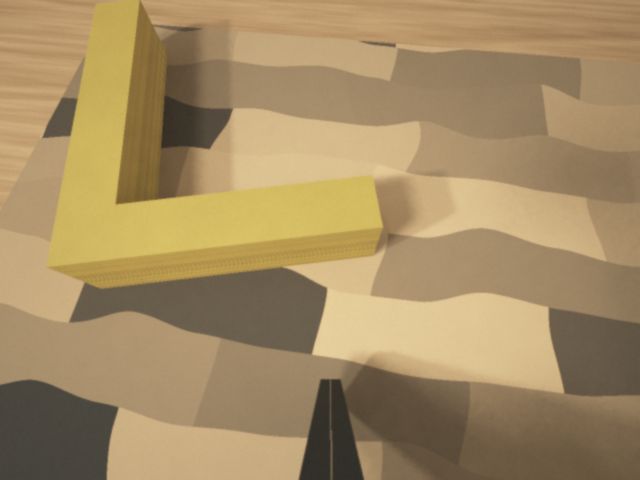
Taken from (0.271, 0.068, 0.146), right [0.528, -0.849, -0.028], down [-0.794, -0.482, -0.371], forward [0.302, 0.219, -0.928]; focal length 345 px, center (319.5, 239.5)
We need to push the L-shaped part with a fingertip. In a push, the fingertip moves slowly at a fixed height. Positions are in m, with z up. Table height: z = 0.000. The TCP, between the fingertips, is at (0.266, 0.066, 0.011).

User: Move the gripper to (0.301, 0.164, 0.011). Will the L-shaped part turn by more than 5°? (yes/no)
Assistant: no
